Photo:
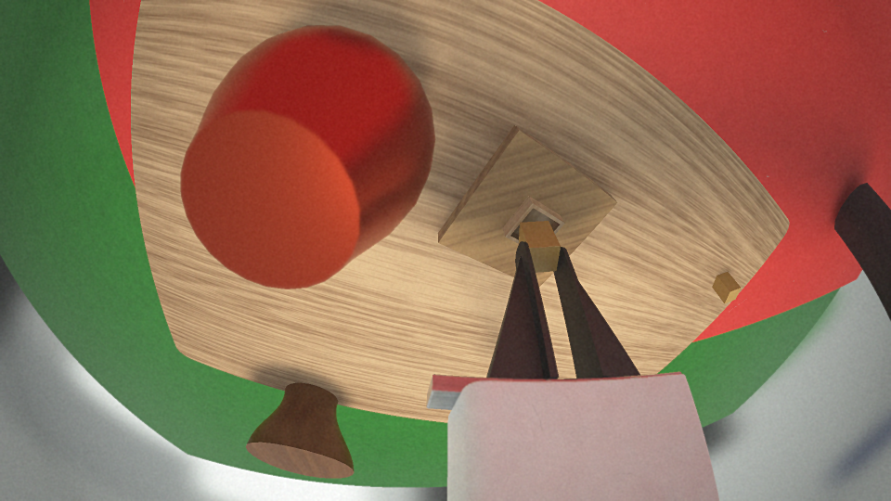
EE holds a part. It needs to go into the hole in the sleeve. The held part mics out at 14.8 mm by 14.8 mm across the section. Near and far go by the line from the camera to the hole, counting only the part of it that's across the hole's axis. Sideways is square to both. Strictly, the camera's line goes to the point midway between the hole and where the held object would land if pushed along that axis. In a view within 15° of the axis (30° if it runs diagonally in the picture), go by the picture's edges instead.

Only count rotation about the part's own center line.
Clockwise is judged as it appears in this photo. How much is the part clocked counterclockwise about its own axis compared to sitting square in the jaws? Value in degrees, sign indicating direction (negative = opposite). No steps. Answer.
13

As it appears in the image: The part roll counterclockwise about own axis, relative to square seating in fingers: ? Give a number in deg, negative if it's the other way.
13

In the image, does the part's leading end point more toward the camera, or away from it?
Away

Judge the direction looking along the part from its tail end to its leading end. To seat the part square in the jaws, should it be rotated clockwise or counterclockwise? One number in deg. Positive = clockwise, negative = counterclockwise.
13
